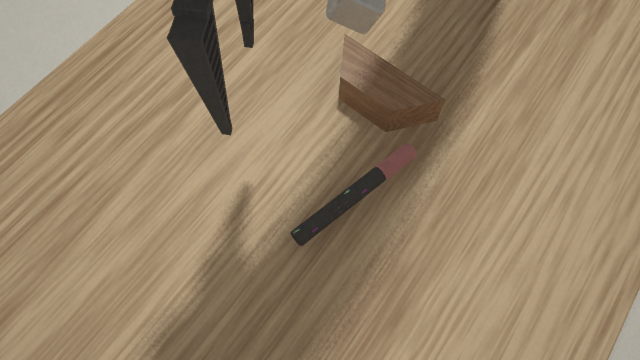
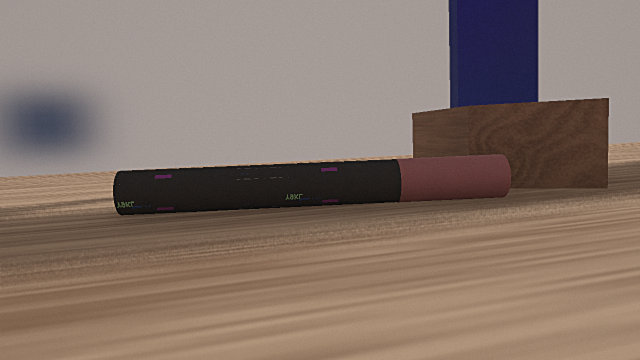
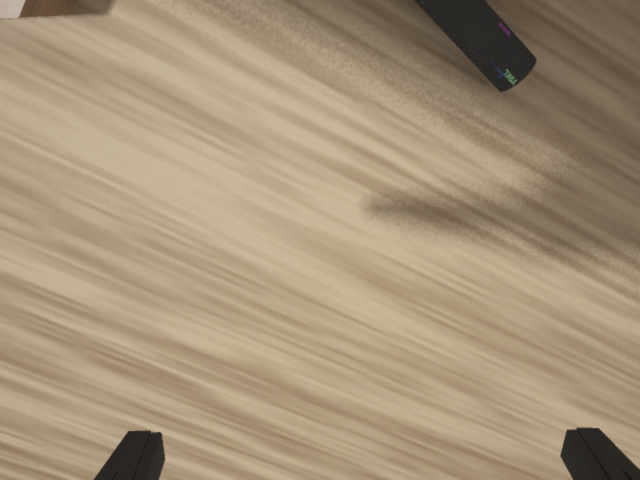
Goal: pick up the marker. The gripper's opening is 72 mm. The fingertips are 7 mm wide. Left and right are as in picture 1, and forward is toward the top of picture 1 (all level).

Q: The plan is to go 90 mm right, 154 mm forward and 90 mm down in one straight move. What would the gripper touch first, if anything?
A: Nothing
